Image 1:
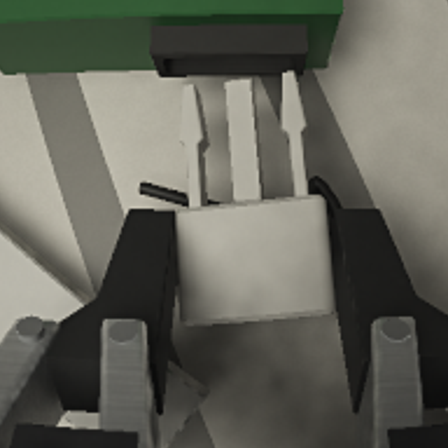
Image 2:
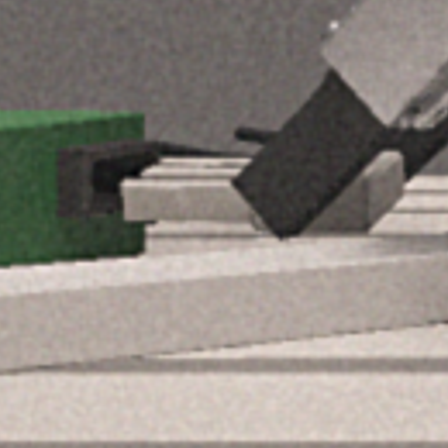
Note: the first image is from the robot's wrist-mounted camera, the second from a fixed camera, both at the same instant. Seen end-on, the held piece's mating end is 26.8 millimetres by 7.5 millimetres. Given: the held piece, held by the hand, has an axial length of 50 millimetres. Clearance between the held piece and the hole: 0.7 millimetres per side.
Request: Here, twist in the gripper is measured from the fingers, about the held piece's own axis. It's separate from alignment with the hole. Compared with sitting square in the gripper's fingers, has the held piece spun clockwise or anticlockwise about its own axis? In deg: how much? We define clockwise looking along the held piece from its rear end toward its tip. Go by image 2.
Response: 9° anticlockwise

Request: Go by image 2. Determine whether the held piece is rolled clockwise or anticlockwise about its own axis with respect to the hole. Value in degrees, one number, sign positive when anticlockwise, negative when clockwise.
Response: 7

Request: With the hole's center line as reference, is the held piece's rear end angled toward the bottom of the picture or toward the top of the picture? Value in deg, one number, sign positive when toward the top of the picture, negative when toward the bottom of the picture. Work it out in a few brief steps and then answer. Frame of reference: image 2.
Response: Tip at (145, 188)
30 mm back along its center line: (289, 189)
If it were straight, that would be at (285, 193)
The difference has a component of 3.6 px toward the top of the picture
At about 5.14 px/mm, that's 3.6 / 5.14 = 0.7 mm
Its rear end leans asin(0.7 / 30) = 1° that way, so its tip points toward the bottom of the picture
Answer: 1

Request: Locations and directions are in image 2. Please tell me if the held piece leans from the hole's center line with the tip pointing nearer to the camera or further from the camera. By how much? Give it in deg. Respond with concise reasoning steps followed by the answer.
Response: If it were straight, the held piece would be seen about 64° from end-on
It's seen about 69° from end-on
Its rear end leans 69 - 64 = 5° further from the camera, so its tip points nearer to the camera
Answer: 5° nearer

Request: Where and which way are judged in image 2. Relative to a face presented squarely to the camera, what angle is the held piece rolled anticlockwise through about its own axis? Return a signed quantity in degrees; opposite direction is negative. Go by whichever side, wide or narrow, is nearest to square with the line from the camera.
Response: 13

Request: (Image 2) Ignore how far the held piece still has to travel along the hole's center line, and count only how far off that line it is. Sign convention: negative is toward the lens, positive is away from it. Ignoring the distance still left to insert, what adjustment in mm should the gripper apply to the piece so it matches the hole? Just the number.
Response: -2.5

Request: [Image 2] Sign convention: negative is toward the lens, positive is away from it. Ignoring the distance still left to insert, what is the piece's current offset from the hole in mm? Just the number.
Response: 2.5
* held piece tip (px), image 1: (240, 84)
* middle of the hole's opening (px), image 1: (229, 65)
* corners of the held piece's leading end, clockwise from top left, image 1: (181, 85), (294, 71), (296, 84), (189, 97)
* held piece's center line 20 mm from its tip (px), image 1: (247, 175)
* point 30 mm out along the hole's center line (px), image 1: (228, 205)
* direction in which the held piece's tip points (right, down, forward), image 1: [-0.08, -0.96, 0.28]
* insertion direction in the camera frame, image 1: [0.00, -0.96, 0.26]
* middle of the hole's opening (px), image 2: (124, 177)
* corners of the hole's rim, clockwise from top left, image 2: (91, 160), (154, 150), (155, 193), (92, 206)
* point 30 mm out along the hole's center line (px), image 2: (264, 182)
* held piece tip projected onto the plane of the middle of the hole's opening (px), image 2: (129, 188)
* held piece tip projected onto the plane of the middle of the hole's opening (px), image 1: (240, 69)
